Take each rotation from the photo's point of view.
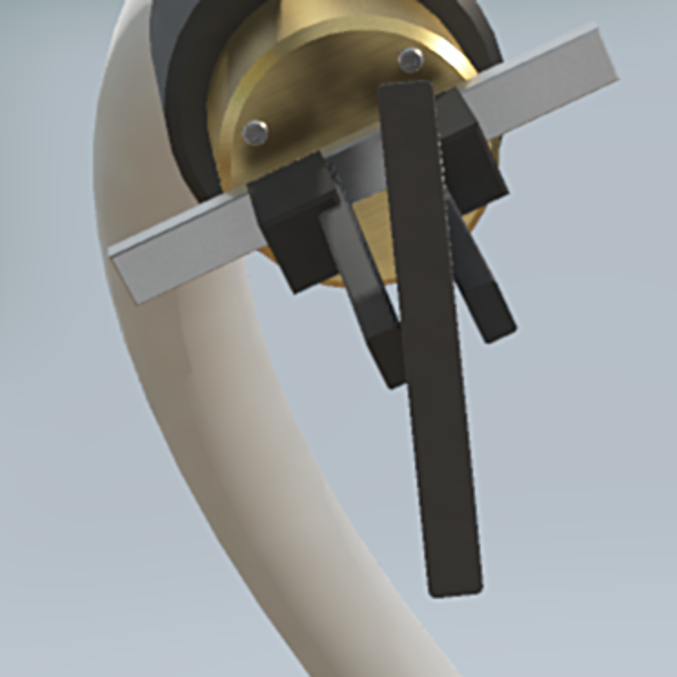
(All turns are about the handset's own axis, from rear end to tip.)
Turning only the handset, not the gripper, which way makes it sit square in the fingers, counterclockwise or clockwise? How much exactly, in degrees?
20 degrees counterclockwise

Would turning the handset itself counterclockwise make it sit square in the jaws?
yes
